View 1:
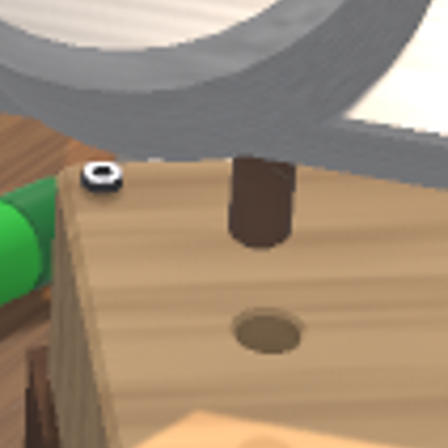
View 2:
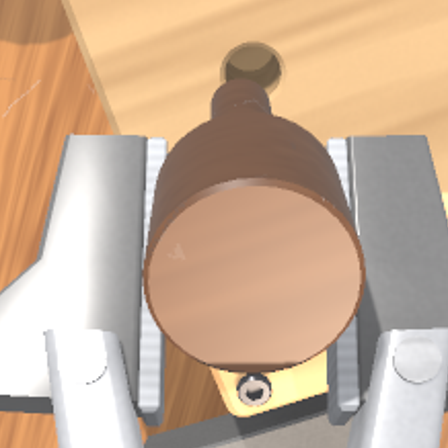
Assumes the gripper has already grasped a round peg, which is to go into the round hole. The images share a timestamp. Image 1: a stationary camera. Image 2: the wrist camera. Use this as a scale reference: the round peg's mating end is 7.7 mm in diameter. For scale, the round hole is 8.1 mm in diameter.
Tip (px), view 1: (258, 235)
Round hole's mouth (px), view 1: (268, 330)
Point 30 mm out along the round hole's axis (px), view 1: (286, 124)
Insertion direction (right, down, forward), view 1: [-0.04, 0.82, 0.57]
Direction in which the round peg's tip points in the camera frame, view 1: [-0.04, 0.80, 0.60]
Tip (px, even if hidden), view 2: (240, 104)
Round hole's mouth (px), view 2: (253, 74)
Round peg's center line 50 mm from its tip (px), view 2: (254, 276)
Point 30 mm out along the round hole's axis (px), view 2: (261, 132)
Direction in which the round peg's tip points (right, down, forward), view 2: [0.01, -0.16, 0.99]
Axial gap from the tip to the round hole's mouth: 14 mm
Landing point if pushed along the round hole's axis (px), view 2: (238, 79)
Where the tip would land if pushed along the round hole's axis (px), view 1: (250, 331)
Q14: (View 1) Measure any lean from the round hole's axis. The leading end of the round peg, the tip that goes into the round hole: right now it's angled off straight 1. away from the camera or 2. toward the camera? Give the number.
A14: 1
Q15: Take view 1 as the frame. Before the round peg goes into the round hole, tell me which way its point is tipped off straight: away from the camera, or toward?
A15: Away
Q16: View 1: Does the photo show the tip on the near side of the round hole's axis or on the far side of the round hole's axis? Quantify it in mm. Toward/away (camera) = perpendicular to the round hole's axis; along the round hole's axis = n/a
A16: 0 mm
